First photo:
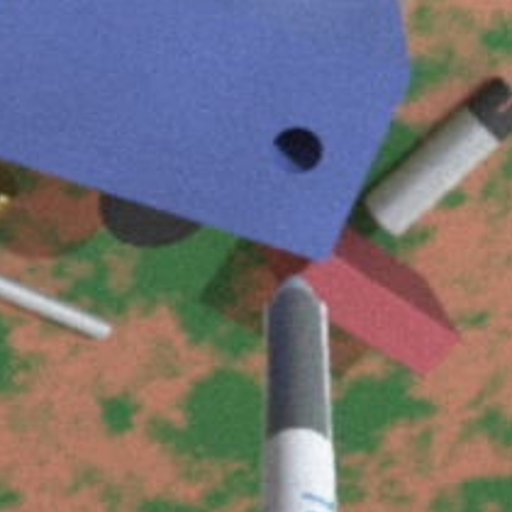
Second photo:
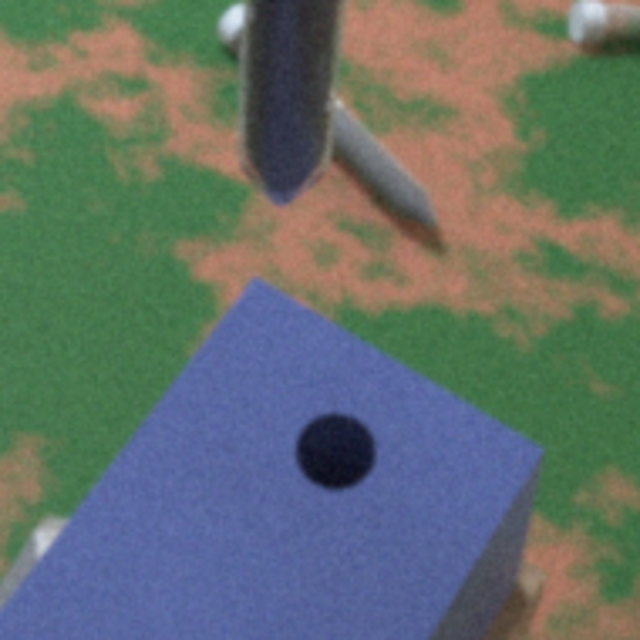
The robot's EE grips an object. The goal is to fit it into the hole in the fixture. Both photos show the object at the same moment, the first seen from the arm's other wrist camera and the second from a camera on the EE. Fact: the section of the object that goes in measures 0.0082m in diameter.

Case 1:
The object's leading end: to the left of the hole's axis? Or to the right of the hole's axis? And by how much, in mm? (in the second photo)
6 mm left
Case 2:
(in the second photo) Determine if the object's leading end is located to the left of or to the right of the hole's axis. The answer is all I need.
Left
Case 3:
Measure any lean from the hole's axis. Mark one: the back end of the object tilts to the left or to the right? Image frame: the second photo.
right
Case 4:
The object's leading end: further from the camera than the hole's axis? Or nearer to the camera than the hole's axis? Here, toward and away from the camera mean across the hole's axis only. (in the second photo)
Further
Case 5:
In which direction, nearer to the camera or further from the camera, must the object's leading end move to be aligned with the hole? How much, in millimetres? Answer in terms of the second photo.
1 mm nearer
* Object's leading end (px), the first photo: [294, 281]
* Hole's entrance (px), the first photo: [296, 150]
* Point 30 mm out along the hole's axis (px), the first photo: [297, 241]
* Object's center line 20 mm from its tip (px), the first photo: [295, 372]
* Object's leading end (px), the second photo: [281, 196]
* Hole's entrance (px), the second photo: [335, 451]
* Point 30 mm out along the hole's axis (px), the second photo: [339, 315]
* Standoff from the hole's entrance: 50 mm
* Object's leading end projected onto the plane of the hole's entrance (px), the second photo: [284, 444]
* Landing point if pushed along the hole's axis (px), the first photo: [293, 120]
